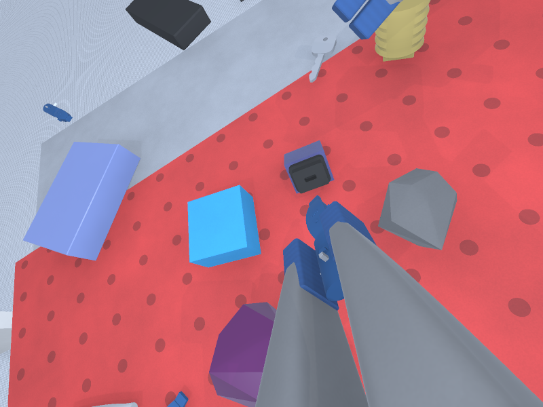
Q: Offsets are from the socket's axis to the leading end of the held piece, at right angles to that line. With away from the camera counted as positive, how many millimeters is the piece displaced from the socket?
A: -2 mm

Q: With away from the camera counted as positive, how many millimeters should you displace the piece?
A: 2 mm

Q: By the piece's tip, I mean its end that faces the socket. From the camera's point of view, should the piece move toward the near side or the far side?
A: Toward the far side.

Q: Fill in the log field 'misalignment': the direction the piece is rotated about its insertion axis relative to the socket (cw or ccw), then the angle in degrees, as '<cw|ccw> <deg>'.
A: ccw 27

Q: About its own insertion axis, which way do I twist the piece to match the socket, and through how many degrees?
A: Clockwise, through 27 degrees.

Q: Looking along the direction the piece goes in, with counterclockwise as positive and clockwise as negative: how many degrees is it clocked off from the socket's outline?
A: 27°

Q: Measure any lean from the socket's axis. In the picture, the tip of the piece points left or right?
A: left

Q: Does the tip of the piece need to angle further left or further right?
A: Further right

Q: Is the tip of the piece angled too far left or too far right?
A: Too far left
